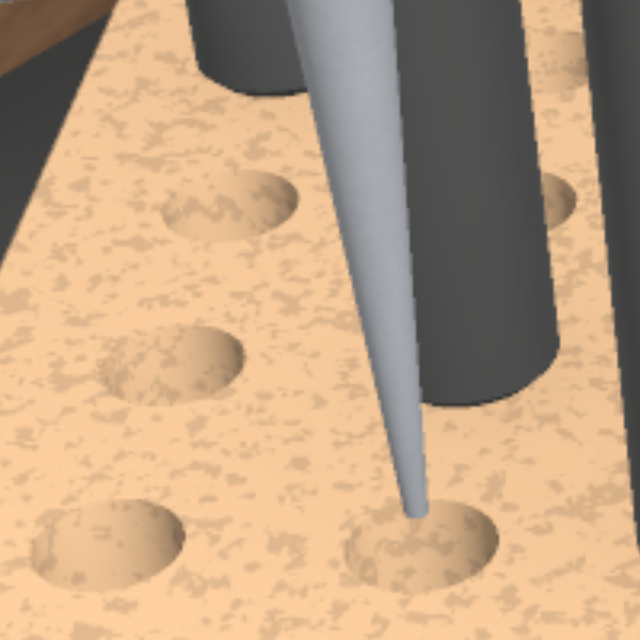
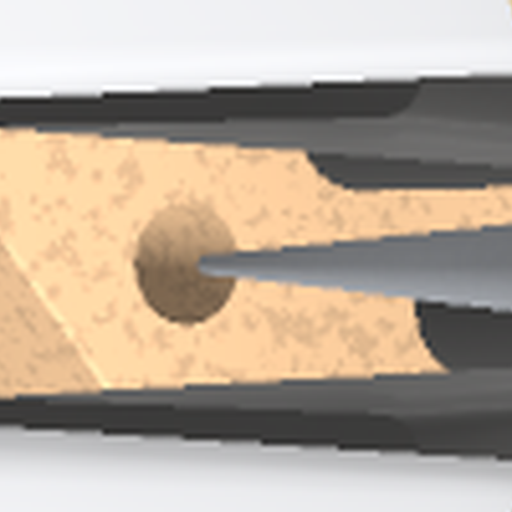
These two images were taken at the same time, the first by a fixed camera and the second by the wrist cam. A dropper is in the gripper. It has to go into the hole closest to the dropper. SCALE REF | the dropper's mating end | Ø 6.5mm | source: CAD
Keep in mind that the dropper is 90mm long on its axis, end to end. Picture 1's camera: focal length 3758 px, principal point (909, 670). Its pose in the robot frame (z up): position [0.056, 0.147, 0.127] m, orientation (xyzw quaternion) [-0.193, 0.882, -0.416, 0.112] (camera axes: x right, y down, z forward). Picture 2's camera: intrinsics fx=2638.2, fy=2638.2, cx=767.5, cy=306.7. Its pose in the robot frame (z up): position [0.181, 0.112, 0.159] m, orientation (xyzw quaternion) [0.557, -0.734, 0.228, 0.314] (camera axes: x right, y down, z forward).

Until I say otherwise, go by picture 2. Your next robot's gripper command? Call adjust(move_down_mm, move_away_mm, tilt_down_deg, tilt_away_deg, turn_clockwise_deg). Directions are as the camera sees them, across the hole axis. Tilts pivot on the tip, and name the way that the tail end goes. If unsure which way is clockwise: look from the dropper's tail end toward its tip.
adjust(-0.1, 0.0, 0, 0, 0)
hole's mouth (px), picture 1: (421, 545)
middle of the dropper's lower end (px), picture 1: (416, 511)
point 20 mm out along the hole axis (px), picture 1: (374, 228)
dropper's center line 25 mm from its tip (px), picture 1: (355, 102)
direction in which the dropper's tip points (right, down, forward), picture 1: [0.04, 0.78, 0.63]
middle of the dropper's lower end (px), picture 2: (206, 264)
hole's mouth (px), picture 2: (187, 263)
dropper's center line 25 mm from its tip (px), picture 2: (439, 266)
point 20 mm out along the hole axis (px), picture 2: (366, 264)
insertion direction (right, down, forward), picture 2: [-0.72, -0.02, 0.70]
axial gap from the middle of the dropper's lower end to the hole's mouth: 2.3 mm
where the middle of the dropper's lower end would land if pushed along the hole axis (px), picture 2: (186, 264)
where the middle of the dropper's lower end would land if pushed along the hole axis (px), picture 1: (421, 546)
